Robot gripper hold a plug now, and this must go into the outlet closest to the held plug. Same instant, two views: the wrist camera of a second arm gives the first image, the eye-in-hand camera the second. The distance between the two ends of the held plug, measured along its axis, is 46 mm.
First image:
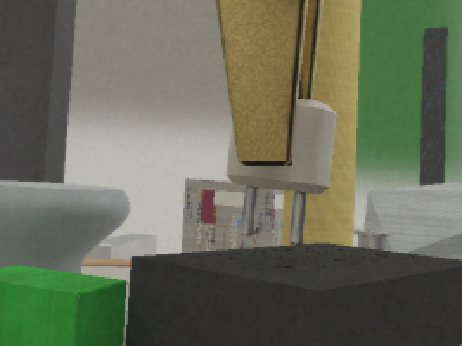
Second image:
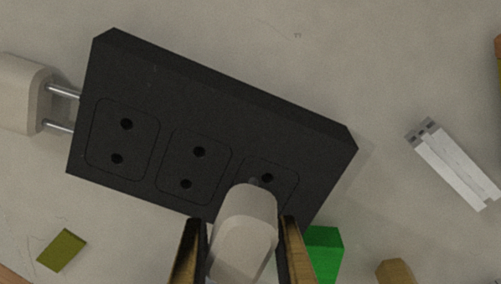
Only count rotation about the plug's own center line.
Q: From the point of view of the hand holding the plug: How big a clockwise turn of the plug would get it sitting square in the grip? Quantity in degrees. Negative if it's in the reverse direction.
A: -23
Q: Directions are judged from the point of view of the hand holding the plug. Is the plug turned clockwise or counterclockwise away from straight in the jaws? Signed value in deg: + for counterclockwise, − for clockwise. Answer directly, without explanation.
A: -23
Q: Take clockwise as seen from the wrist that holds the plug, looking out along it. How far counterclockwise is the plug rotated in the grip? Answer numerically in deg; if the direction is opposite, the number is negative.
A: -23
